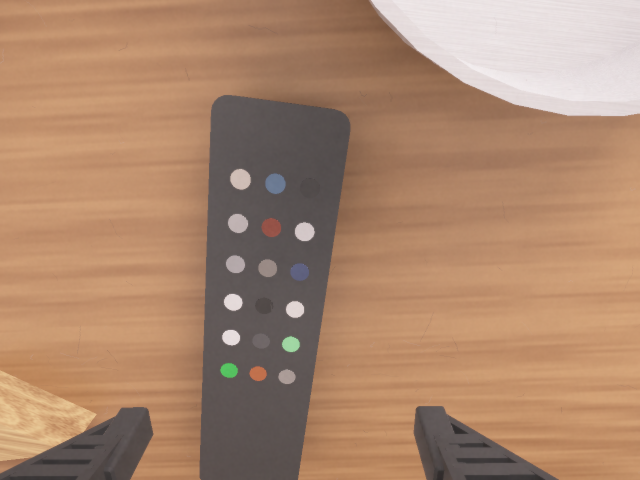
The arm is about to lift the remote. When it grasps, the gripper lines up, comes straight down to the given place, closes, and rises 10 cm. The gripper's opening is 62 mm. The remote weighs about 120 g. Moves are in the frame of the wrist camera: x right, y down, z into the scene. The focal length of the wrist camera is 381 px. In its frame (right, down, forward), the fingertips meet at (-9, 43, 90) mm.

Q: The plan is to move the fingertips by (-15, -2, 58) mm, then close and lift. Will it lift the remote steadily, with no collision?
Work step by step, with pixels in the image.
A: Open fingertips: (179, 343) and (338, 342)
Their height above the table: 22 mm
Way in: clear.
Between the pads: nothing. They close 4 mm short of it.
Answer: No

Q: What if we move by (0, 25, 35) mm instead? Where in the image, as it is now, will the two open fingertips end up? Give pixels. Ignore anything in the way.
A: (198, 447) and (387, 447)

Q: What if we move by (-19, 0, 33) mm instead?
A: (138, 371) and (329, 370)

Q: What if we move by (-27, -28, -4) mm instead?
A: (27, 305) and (300, 304)

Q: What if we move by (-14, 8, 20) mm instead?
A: (134, 415) and (348, 414)

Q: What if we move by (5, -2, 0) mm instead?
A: (171, 413) and (433, 412)

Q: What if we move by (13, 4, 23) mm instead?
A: (230, 396) and (439, 395)

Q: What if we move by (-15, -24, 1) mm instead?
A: (89, 320) and (349, 318)
